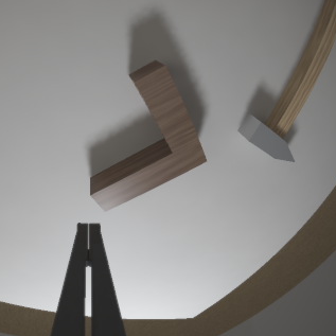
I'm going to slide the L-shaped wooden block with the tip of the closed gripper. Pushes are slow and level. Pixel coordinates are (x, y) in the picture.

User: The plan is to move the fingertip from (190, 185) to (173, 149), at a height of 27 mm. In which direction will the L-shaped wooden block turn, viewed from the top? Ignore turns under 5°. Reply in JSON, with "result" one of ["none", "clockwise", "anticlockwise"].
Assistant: {"result": "anticlockwise"}
